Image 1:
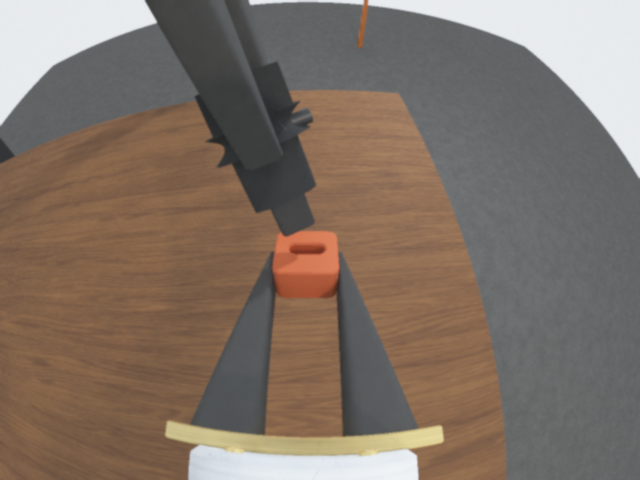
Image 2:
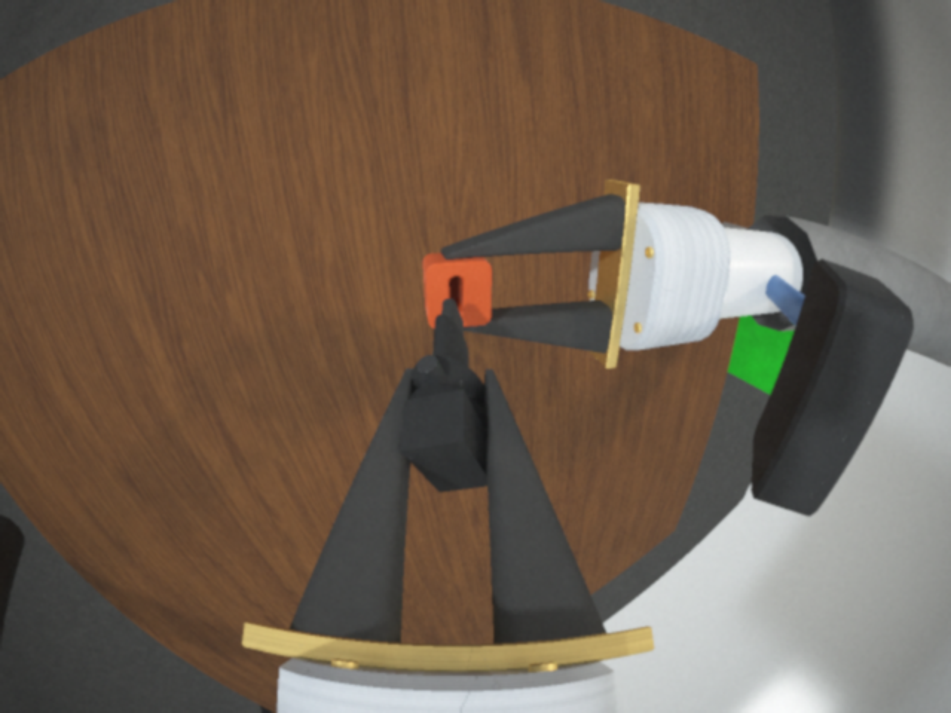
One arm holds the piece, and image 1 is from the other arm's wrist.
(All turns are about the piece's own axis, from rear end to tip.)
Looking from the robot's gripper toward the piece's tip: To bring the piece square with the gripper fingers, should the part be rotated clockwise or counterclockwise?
Clockwise
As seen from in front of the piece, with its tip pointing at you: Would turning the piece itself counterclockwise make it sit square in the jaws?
Yes
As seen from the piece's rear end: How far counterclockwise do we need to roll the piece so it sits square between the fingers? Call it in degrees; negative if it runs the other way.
-18
